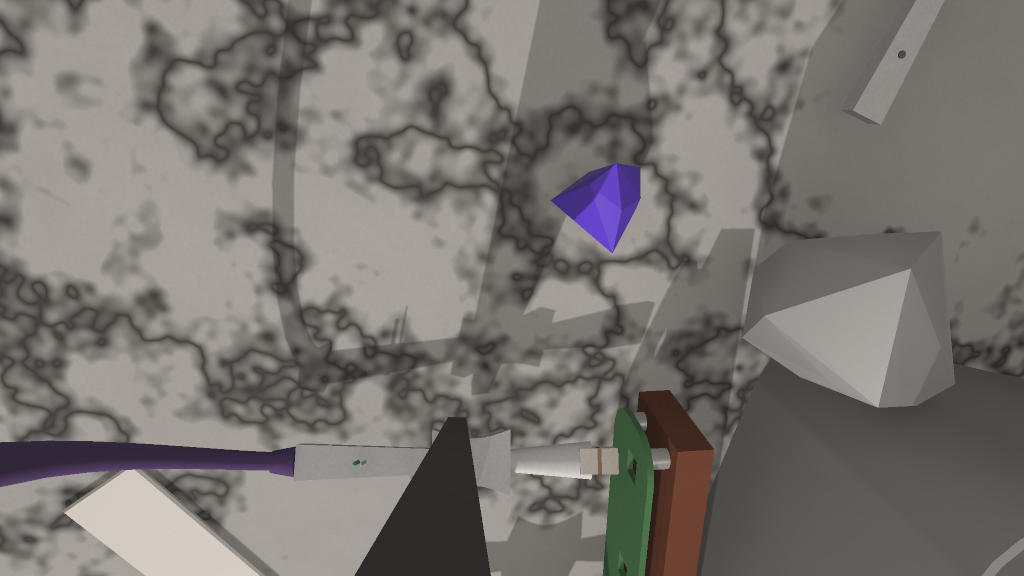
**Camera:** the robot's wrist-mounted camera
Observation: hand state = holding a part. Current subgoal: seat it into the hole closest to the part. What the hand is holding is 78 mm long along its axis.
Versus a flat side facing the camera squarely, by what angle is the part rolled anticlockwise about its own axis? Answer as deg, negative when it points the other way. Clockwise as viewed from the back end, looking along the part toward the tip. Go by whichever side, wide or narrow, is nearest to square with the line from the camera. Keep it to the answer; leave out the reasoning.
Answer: -5

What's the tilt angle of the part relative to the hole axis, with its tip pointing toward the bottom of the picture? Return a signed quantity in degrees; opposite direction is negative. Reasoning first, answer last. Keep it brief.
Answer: Tip at (615, 460)
50 mm back along its center line: (414, 461)
If it were straight, that would be at (412, 474)
The difference has a component of 13.1 px toward the top of the picture
At about 4.31 px/mm, that's 13.1 / 4.31 = 3.0 mm
Its back end leans asin(3.0 / 50) = 3° that way, so its tip points toward the bottom of the picture
So: 3

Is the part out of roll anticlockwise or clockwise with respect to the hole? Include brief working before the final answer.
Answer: Across its tip, its midline runs from (615, 447) to (616, 472)
Matched to the hole, that would run from (616, 449) to (614, 470)
So it's rolled about 30° anticlockwise
So: Anticlockwise

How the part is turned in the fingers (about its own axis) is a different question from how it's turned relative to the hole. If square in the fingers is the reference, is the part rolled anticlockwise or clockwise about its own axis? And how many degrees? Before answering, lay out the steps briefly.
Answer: Across its tip, its midline runs from (615, 447) to (616, 472)
Square in the fingers, that would run from (616, 449) to (615, 470)
So it's rolled about 28° anticlockwise
So: 28° anticlockwise

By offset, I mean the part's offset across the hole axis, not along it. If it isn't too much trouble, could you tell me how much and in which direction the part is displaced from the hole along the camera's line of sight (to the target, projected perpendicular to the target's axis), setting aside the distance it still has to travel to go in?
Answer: 3.4 mm toward the camera

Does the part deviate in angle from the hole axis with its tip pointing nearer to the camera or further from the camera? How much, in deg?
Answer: 3° nearer

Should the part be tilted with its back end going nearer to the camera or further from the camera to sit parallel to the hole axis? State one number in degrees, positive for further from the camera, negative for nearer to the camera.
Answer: -3

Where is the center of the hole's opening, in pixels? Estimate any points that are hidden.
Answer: (631, 466)

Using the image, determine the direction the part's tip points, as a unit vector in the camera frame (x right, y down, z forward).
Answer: [1.00, 0.01, 0.06]

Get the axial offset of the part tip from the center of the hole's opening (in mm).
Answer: 4.9

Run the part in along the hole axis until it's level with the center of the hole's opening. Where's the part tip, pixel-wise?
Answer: (634, 458)

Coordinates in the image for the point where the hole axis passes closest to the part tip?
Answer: (613, 467)
